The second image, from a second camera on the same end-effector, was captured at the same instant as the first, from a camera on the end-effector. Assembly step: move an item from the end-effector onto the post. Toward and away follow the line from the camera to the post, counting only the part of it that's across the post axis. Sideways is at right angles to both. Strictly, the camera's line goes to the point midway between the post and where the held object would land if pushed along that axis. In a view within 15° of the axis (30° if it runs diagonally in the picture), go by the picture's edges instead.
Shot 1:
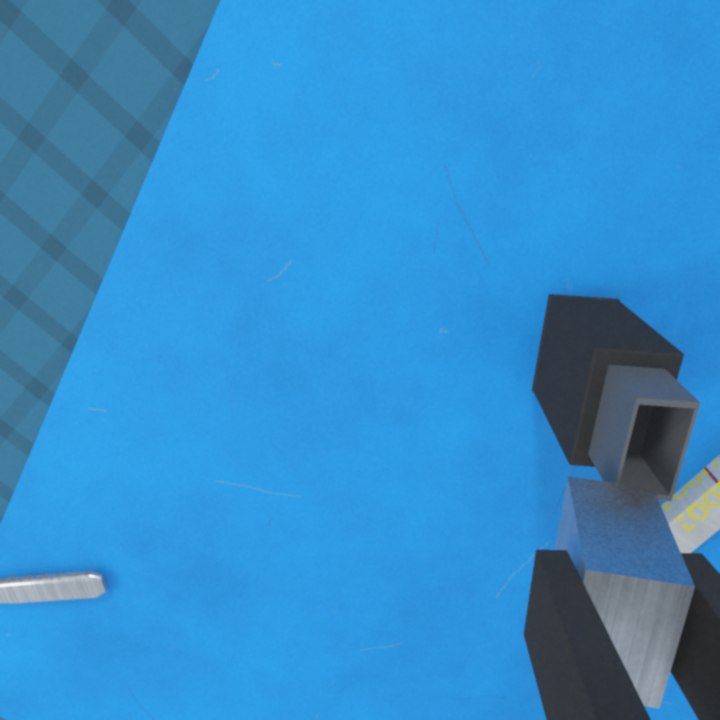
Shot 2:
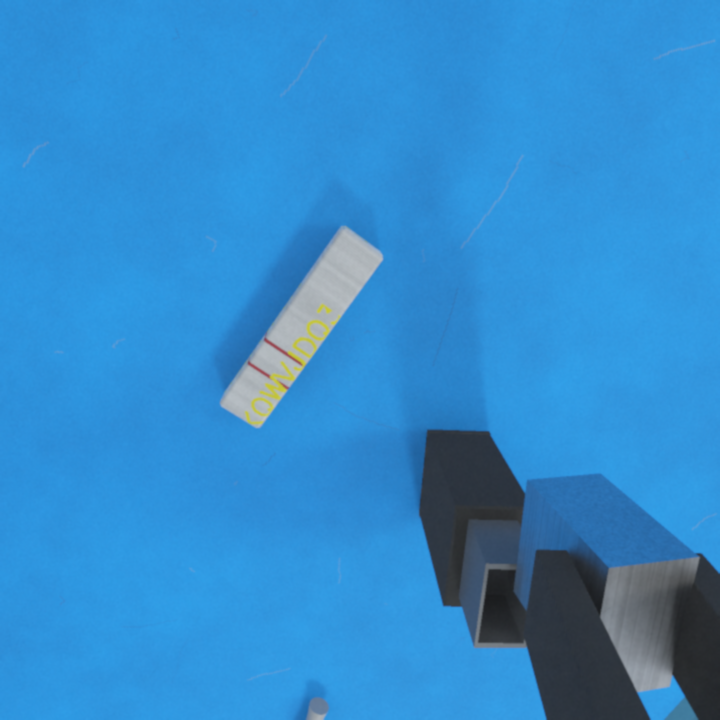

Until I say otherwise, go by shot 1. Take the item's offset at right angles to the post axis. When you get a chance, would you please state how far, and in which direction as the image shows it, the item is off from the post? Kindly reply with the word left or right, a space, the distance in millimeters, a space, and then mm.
left 20.0 mm

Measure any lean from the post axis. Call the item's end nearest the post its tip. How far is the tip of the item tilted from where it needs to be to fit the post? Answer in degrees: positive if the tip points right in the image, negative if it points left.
+7°

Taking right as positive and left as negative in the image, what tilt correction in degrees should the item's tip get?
-7°

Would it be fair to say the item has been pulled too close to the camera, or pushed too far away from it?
pushed

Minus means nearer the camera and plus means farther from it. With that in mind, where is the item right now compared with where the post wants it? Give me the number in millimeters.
+12.9 mm

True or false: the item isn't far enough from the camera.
False

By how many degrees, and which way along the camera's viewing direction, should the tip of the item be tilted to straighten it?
5° toward the camera

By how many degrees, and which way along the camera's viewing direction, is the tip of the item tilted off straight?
5° away from the camera

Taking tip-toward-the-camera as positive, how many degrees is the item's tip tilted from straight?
-5 degrees

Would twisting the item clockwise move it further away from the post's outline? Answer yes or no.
No

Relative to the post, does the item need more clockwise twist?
Yes.

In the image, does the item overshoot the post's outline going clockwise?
No.
